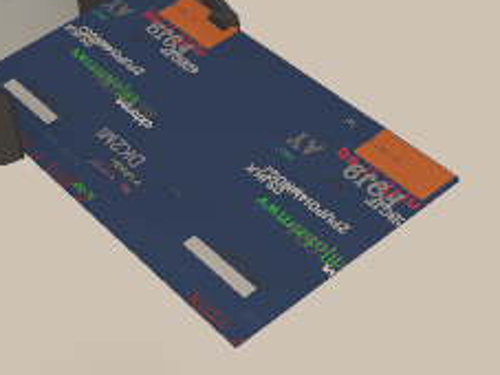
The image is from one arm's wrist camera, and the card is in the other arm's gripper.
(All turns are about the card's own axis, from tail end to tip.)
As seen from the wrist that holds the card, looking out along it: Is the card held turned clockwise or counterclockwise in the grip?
clockwise

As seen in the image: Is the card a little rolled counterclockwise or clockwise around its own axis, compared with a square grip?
counterclockwise
